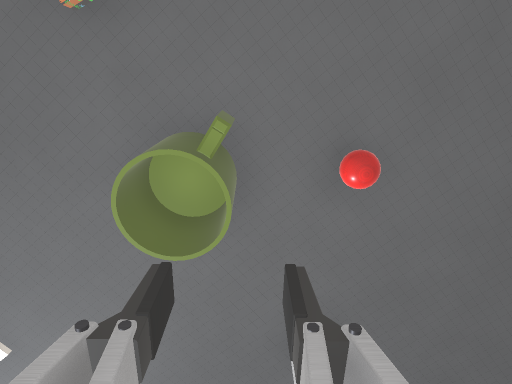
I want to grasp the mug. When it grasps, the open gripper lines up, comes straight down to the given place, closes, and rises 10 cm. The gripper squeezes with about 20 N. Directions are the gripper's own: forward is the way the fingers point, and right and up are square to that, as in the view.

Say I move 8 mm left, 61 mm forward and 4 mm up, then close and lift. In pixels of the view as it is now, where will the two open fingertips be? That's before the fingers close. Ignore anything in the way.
(182, 222) and (264, 224)

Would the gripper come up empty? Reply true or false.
true

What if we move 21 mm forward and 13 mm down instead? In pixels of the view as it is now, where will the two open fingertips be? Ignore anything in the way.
(183, 280) and (279, 282)

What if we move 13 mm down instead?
(175, 304) and (282, 306)

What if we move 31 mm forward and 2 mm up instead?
(185, 247) and (278, 249)

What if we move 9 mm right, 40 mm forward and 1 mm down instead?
(203, 245) and (291, 247)

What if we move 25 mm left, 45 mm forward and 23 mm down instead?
(153, 270) and (237, 271)

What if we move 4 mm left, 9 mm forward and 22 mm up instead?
(166, 233) and (275, 235)

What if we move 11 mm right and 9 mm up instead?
(194, 267) and (305, 269)
